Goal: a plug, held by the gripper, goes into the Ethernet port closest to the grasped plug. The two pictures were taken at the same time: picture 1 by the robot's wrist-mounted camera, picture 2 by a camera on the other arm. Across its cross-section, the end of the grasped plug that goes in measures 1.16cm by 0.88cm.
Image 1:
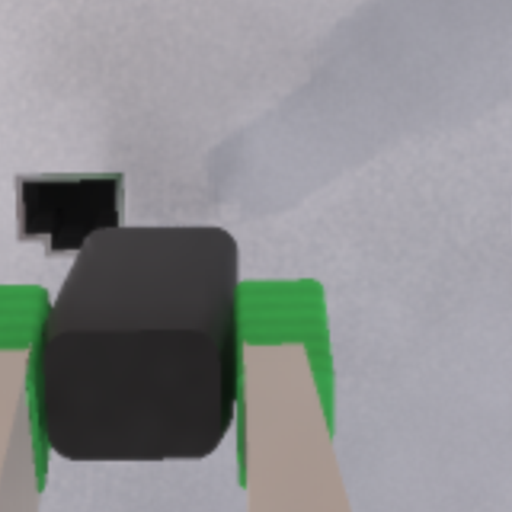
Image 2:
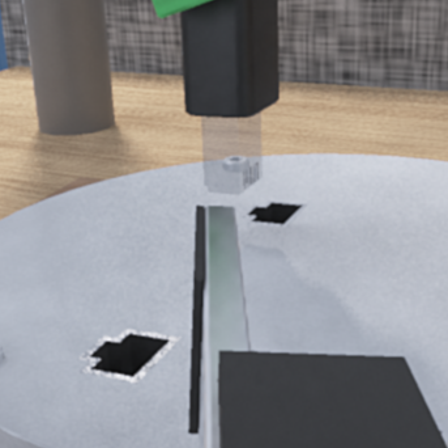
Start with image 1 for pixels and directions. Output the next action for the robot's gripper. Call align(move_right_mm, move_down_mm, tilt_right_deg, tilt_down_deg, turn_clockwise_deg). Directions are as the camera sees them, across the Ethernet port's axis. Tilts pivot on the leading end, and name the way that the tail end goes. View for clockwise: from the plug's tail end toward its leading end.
align(-13.0, -3.5, 2, 0, 0)

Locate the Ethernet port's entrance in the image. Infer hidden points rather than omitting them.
[70, 207]

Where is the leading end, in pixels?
[169, 251]

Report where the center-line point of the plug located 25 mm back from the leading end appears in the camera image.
[154, 311]

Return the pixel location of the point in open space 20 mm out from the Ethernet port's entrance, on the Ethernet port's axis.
[53, 244]

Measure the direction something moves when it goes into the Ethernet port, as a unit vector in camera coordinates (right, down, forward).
[-0.02, -0.24, 0.97]

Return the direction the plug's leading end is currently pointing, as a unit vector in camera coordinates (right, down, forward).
[0.01, -0.25, 0.97]

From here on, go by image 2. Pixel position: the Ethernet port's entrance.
[277, 213]

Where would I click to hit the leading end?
[235, 185]

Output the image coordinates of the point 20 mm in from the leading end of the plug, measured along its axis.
[232, 80]

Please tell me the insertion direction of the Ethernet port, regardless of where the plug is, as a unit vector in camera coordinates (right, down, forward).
[0.06, 0.92, 0.40]

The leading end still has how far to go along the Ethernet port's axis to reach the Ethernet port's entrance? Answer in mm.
9.8 mm

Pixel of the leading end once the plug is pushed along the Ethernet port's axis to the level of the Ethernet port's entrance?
[237, 233]

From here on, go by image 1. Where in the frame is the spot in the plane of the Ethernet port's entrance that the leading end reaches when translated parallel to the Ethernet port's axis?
[171, 232]

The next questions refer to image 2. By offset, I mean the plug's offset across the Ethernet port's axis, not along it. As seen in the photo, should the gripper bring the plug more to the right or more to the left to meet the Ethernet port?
It should bring it more to the right.

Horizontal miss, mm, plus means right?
-8.1 mm

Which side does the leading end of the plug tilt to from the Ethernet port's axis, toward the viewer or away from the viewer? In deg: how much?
2° toward

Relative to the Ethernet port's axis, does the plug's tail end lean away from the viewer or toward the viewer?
away
